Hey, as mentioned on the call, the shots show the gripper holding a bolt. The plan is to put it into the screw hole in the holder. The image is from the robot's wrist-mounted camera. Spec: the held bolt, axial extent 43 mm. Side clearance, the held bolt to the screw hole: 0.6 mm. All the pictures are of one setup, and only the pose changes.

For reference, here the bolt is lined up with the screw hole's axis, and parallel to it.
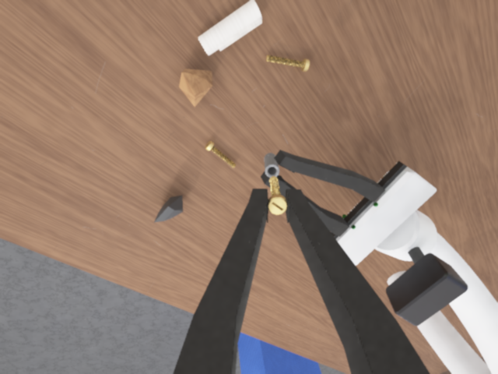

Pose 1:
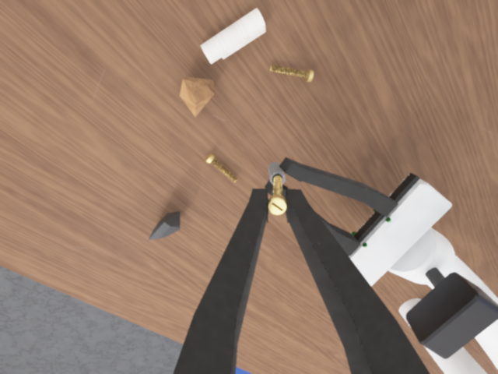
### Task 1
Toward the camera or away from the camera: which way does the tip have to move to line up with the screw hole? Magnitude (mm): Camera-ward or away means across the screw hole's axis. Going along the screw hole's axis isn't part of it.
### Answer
away, 0.3 mm
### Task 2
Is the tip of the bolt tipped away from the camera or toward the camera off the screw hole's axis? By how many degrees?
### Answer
toward, 5.4°
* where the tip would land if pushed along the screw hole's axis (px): (277, 178)
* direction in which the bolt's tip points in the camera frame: [0.11, -0.40, 0.91]
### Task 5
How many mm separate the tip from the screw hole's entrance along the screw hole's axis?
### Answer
Hard to tell from this far: probably 0 to 12 mm. A closer look would settle it.

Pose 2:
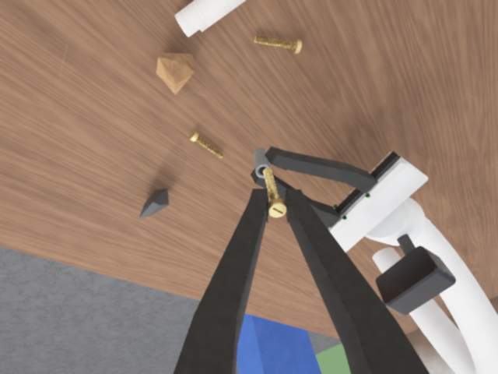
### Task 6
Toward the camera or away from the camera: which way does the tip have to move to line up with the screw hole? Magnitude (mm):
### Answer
away, 3.0 mm
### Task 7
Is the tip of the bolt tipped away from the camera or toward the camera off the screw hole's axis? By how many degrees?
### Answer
toward, 7.8°
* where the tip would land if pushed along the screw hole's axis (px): (266, 167)
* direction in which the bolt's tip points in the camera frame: [-0.09, -0.59, 0.80]
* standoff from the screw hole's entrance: 6.8 mm

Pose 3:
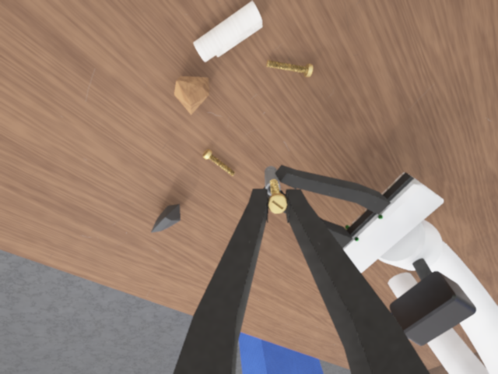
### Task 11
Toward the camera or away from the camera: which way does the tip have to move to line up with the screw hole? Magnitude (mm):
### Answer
away, 6.7 mm
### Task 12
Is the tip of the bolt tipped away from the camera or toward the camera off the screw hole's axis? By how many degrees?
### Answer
away, 6.3°
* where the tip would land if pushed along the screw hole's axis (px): (273, 180)
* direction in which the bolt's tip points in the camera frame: [0.04, -0.31, 0.95]
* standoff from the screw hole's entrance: 3.1 mm

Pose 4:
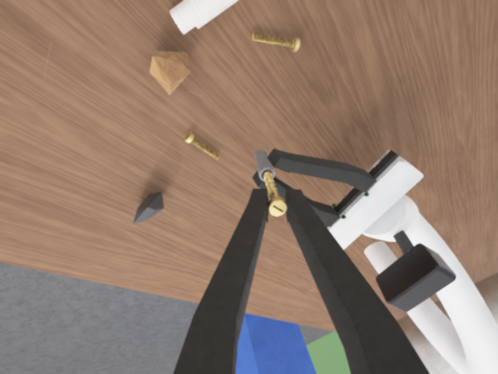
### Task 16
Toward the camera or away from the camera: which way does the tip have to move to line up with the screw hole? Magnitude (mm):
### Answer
toward, 0.1 mm
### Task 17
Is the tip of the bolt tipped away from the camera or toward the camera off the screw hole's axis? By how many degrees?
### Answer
away, 0.2°
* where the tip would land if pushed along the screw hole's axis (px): (267, 174)
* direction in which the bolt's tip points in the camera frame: [-0.08, -0.49, 0.87]
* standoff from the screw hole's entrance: 0.2 mm

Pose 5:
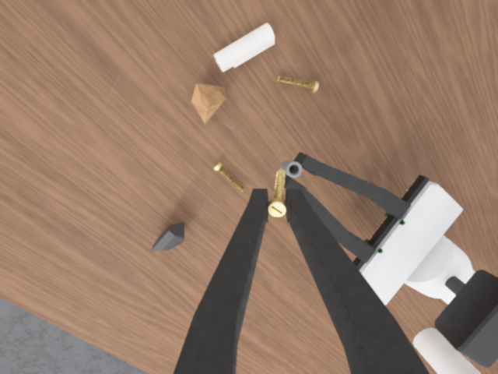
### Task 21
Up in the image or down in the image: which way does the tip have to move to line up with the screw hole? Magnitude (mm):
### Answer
up, 2.2 mm
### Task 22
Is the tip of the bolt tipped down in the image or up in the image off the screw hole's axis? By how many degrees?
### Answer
up, 26.1°
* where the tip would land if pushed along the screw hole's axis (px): (280, 172)
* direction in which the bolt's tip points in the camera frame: [0.16, -0.55, 0.82]
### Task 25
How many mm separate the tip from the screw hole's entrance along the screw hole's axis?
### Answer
Hard to tell when looking along the axis: probably 0 to 12 mm. A look from the side would settle it.

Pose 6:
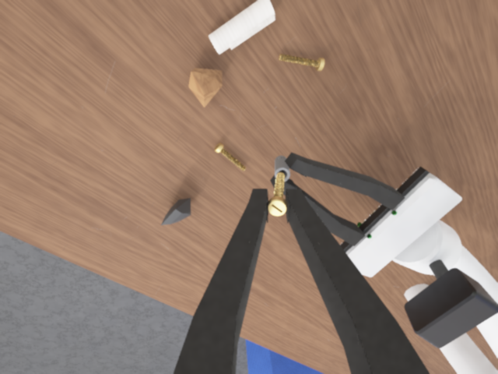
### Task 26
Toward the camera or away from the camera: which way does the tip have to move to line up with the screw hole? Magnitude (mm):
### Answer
away, 2.0 mm
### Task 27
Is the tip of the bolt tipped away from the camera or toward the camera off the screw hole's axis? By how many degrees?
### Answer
toward, 6.7°
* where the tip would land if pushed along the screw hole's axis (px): (280, 172)
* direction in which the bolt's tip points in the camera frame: [0.16, -0.48, 0.86]
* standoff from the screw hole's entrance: 7.6 mm

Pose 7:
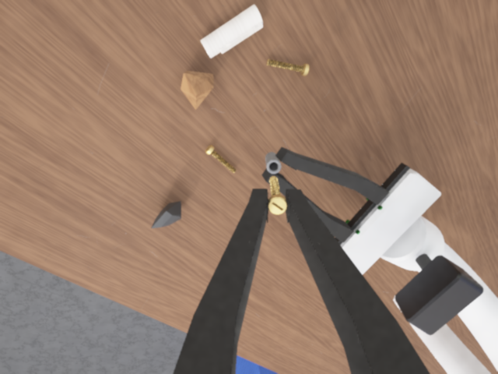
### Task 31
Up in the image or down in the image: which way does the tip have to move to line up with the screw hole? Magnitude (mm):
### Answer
up, 6.2 mm
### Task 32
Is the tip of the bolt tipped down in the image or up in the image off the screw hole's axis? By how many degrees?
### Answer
up, 5.3°
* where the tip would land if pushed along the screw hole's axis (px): (272, 174)
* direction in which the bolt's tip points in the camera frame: [0.03, -0.38, 0.92]
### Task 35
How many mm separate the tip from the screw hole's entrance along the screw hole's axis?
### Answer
Hard to tell when looking along the axis: probably 5 to 26 mm. A look from the side would settle it.
